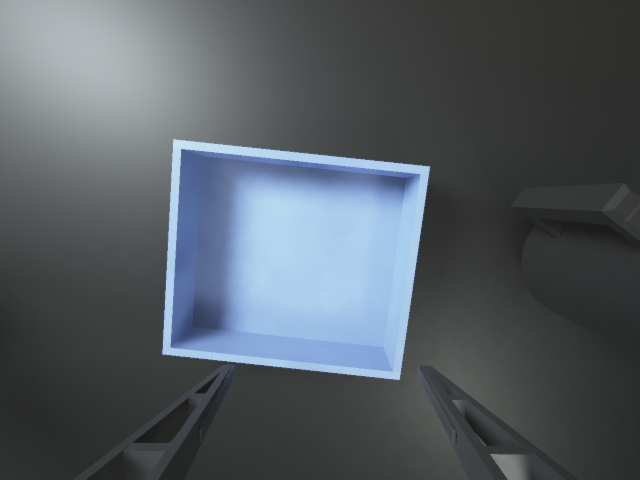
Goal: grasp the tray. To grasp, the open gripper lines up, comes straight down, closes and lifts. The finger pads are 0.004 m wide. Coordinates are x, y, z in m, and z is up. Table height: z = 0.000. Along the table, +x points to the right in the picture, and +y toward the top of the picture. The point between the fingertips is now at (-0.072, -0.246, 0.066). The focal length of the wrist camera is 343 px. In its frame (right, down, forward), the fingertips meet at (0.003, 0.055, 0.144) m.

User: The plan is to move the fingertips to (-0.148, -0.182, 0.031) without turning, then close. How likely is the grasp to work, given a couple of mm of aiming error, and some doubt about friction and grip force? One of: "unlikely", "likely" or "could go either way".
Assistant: could go either way

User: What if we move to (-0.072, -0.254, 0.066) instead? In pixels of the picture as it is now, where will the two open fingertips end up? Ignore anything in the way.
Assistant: (236, 387) and (416, 388)

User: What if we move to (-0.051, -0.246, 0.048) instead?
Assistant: (290, 351) and (452, 351)

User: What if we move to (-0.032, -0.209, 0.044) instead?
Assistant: (331, 273) and (494, 273)
